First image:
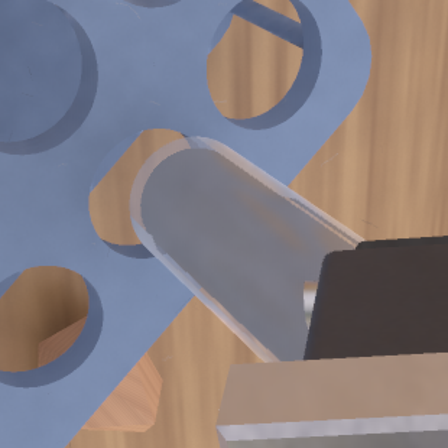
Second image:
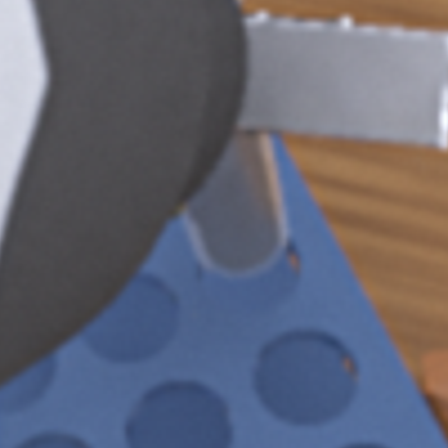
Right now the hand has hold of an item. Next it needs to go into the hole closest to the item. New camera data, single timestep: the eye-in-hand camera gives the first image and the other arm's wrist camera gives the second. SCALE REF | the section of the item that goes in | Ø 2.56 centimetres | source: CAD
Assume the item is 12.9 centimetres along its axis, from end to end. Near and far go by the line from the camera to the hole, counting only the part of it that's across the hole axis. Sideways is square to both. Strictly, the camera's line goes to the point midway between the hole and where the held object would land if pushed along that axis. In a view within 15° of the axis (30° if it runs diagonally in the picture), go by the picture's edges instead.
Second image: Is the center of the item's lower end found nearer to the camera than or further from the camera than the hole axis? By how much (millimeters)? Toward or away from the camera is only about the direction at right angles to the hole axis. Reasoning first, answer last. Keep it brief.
The second image: tip at (240, 235), hole at (250, 267)
The first image: tip at (190, 200), hole at (152, 195)
Let g be the gap along the axis, d the offset away from the second image's camera, and s the offset to the right in the second image
s ≈ -2.3 mm
In the second image it looks 8.3 mm out along the axis: 0.48 g + 0.88 d + 0.01 s = 8.3
In the first image it looks -3.9 mm across the axis (down is positive): -0.9 d + 0.43 s = -3.9
Solving: g = 11.4 mm, d = 3.2 mm
So: Further, 3.2 mm
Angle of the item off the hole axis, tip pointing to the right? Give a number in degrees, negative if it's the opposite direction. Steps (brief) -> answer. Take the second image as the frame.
Tip at (240, 235)
30 mm back along its center line: (225, 183)
If it were straight, that would be at (237, 175)
The difference has a component of 12.5 px to the left
At about 4.08 px/mm, that's 12.5 / 4.08 = 3.1 mm
Its back end leans asin(3.1 / 30) = 6° that way, so its tip points to the right
So: +6
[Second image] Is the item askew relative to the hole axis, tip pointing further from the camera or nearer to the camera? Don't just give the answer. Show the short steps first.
If it were straight, the item would be seen about 30° from end-on
It's seen about 26° from end-on
Its back end leans 30 - 26 = 4° nearer to the camera, so its tip points further from the camera
So: Further
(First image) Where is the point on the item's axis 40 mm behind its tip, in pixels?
(282, 275)
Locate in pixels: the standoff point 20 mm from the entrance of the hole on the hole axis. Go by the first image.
(201, 233)
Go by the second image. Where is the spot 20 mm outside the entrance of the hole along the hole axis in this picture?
(248, 230)
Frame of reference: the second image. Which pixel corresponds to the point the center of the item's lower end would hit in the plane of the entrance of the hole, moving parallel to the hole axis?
(241, 257)
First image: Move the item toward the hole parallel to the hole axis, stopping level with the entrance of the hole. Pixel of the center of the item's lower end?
(162, 178)
